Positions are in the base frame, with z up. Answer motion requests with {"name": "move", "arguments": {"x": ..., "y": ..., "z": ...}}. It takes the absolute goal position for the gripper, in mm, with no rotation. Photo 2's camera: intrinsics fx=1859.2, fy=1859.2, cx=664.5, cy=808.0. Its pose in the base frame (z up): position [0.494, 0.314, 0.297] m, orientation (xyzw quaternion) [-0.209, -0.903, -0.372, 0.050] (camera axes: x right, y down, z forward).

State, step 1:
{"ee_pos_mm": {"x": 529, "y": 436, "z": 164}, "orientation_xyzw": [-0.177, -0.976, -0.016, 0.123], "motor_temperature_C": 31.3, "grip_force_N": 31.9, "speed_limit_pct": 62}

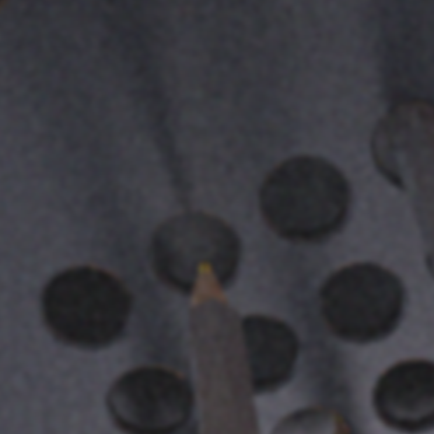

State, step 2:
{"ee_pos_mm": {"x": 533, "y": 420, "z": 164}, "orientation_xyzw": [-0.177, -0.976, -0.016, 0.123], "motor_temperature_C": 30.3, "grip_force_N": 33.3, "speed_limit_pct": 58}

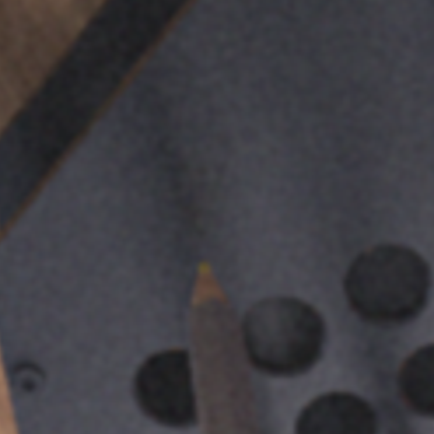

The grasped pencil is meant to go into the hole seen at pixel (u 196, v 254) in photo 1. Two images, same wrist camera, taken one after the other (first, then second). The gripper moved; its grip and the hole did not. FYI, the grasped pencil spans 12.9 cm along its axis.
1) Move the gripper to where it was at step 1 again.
{"name": "move", "arguments": {"x": 529, "y": 436, "z": 164}}
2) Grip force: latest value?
33.3 N
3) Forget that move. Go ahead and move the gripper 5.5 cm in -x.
{"name": "move", "arguments": {"x": 478, "y": 420, "z": 164}}
